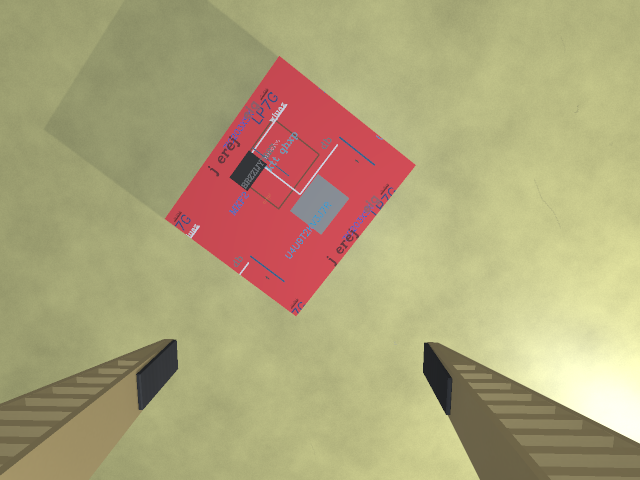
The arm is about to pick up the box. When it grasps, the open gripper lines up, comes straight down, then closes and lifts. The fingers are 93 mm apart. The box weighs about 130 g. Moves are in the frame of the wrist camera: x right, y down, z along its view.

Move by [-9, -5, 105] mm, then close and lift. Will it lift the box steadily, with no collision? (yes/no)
no

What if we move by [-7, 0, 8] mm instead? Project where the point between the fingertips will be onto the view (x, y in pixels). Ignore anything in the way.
[282, 348]

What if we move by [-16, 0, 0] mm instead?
[256, 355]

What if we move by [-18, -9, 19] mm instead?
[261, 320]

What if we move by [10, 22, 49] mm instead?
[323, 365]

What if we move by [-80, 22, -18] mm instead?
[51, 440]

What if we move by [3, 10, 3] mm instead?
[307, 379]

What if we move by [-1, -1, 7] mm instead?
[298, 347]

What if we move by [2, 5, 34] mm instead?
[309, 340]
